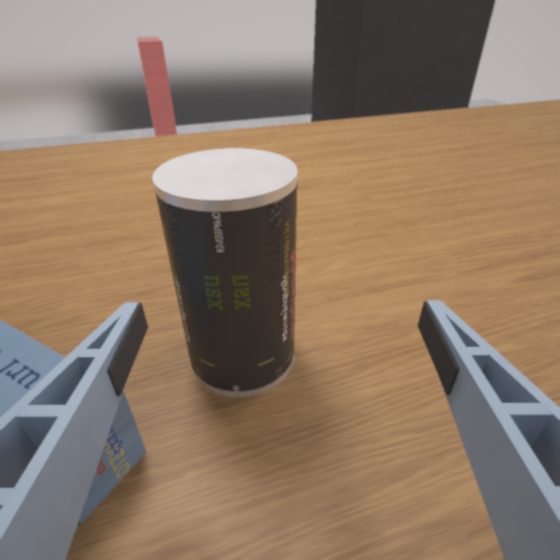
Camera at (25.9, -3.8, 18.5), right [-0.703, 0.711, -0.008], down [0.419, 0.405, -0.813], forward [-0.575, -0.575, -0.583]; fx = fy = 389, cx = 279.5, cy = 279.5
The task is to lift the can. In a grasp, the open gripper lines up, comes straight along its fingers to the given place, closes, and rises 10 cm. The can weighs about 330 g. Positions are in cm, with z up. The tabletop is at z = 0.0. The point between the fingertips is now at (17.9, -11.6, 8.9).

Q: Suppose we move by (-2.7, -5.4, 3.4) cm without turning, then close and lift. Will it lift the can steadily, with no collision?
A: Yes.
